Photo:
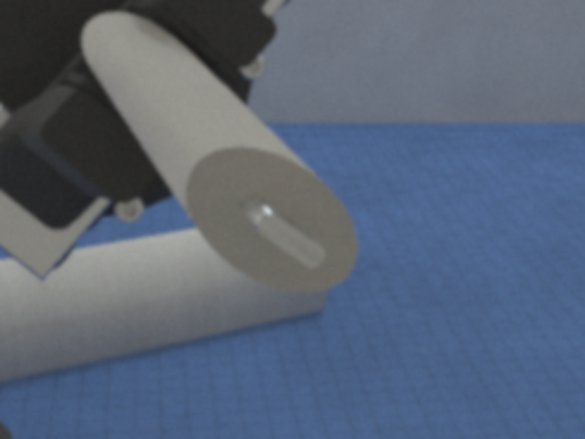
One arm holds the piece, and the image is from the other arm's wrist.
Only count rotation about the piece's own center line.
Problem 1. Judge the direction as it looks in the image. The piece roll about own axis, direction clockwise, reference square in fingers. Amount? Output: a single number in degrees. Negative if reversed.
-5
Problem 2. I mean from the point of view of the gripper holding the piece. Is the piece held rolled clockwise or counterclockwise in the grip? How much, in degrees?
clockwise, 5°
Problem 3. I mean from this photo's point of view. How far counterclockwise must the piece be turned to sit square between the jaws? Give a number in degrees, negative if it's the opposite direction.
-5
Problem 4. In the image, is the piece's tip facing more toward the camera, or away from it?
toward
